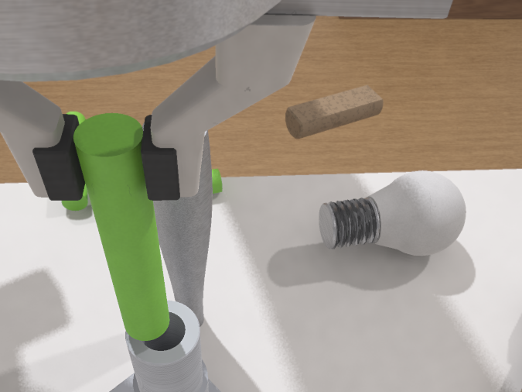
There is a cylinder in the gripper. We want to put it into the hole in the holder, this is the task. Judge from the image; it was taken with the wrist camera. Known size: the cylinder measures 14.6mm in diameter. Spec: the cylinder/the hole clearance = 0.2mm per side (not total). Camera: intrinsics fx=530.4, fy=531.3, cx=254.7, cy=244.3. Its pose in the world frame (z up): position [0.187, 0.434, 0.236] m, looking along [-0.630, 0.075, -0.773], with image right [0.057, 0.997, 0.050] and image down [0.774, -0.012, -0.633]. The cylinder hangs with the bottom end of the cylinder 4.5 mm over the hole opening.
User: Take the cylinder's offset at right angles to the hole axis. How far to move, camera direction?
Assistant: 2.1 mm toward the camera.

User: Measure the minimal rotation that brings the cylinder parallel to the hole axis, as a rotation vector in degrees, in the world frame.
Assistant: [0, 0, 0]

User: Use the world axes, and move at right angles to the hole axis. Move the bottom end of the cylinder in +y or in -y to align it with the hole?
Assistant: +y

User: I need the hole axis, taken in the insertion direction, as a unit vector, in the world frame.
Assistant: [0.00, 0.00, -1.00]

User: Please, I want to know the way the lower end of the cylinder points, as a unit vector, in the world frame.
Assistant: [0.00, 0.00, -1.00]

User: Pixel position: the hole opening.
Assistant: (162, 330)

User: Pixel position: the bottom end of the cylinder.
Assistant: (146, 320)

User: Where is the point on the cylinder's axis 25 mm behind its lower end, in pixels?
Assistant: (137, 275)

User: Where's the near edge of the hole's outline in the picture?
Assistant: (166, 350)

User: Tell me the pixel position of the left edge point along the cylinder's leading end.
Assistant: (124, 325)

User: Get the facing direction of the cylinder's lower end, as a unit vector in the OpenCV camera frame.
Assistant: [-0.05, 0.63, 0.77]

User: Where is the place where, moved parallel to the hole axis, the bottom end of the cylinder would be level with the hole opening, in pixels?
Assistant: (148, 328)

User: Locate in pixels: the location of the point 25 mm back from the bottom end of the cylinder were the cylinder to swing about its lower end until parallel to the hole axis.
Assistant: (137, 275)
